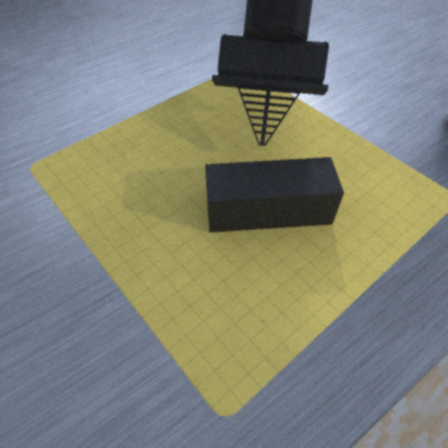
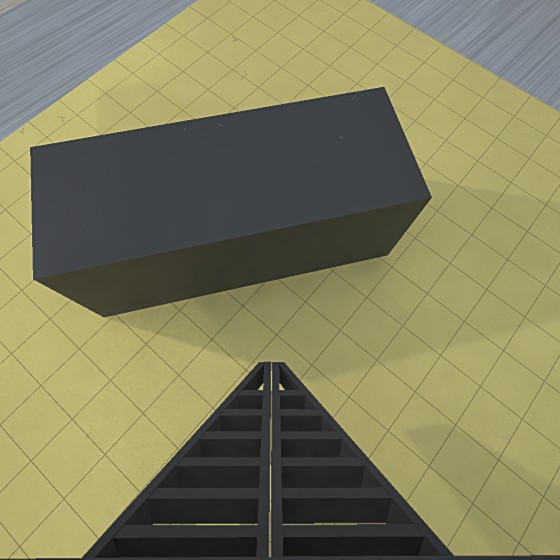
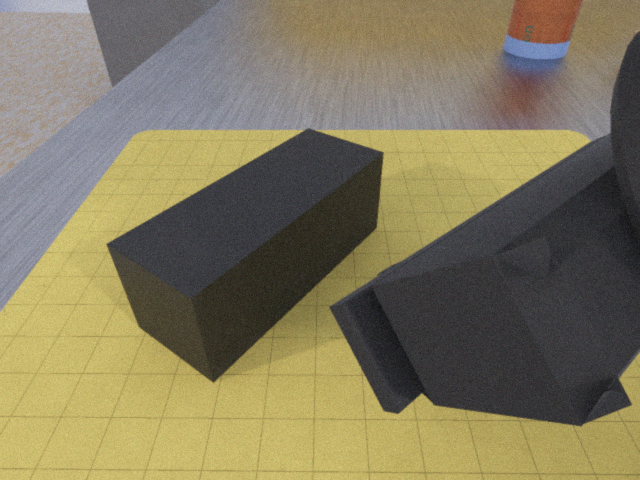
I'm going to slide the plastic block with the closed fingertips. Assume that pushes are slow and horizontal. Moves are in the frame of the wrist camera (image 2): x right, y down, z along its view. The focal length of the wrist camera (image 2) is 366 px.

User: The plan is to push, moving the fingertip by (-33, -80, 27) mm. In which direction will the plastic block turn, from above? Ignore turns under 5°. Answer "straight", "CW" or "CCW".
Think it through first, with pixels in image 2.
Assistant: The push goes from (271, 370) to (185, 136).
In image 2, it goes mostly up.
The center of mass is at (235, 209). Projected to the push's height, it's at (233, 198).
The push's line passes left of the center of mass.
Pushing up, left of the center of mass, turns it clockwise.
Answer: CW

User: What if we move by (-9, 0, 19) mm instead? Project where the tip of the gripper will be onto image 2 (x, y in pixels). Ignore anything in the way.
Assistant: (246, 357)

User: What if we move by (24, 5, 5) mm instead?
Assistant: (350, 384)
